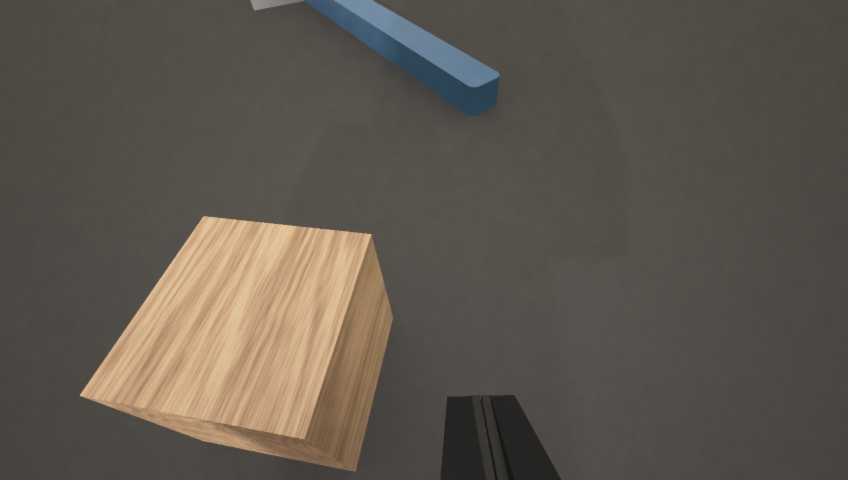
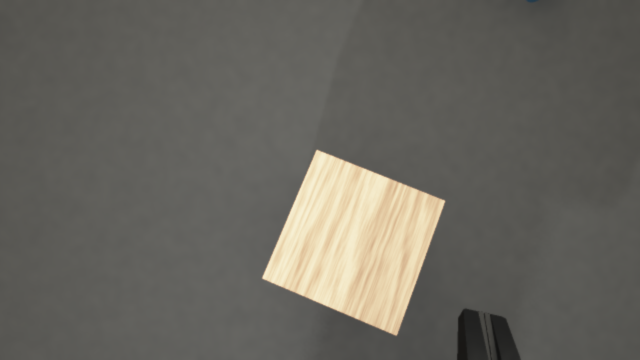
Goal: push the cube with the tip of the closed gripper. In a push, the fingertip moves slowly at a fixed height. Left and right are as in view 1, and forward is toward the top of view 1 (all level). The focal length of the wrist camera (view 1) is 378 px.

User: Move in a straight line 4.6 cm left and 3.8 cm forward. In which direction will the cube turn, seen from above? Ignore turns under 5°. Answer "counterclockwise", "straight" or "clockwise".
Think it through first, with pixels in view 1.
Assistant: The push goes from (480, 403) to (335, 287).
In view 1, it goes mostly left.
The center of mass is at (280, 345). Projected to the push's height, it's at (277, 342).
The push's line passes above the center of mass.
Pushing left, above the center of mass, turns it counterclockwise.
Answer: counterclockwise

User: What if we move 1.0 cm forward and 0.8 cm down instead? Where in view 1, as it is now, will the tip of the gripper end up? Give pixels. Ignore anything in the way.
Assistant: (475, 376)
